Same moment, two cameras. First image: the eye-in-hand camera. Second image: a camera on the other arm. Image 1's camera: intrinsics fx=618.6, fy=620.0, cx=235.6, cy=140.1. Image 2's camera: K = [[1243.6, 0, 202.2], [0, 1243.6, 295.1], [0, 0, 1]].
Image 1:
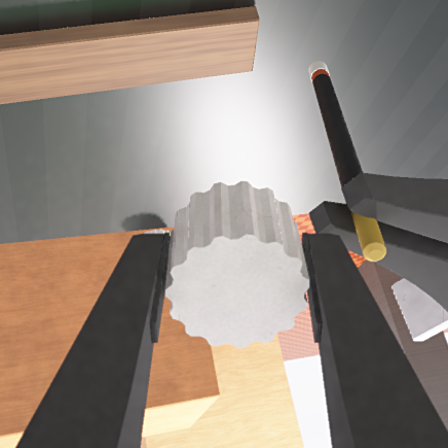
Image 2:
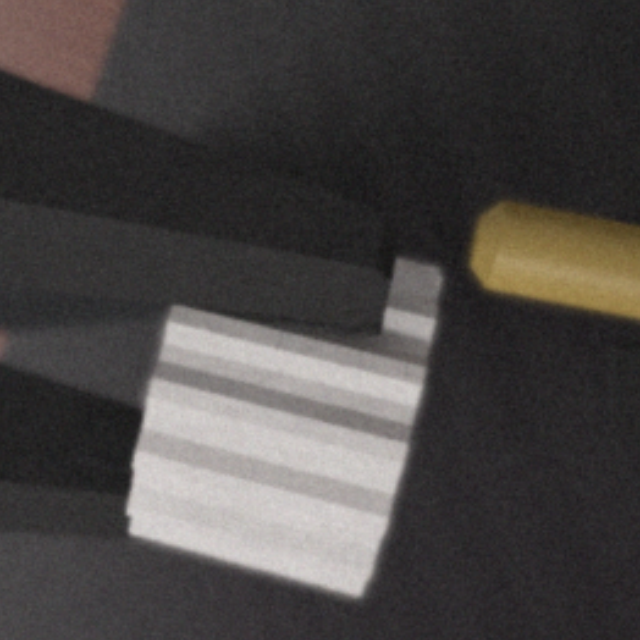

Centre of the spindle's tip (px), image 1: [375, 255]
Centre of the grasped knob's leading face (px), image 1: [234, 235]
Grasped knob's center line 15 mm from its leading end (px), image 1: [237, 281]
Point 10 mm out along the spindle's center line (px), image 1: [385, 286]
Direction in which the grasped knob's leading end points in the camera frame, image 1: [-0.04, -0.45, 0.89]
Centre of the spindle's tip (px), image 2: [475, 241]
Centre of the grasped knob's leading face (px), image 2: [398, 430]
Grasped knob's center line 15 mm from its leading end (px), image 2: [218, 383]
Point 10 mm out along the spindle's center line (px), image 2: [306, 208]
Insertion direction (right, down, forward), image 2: [0.97, 0.20, -0.13]
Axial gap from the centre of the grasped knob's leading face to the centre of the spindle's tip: 1 mm
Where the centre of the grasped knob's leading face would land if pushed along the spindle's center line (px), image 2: [408, 432]
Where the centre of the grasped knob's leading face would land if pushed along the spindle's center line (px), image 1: [234, 232]
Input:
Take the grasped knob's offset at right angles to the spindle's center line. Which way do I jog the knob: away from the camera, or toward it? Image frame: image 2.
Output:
toward
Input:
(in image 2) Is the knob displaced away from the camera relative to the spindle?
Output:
Yes
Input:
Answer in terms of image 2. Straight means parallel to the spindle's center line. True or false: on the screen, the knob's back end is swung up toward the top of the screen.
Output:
True
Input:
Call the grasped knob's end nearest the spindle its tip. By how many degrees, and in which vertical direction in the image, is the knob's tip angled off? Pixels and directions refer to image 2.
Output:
3° down
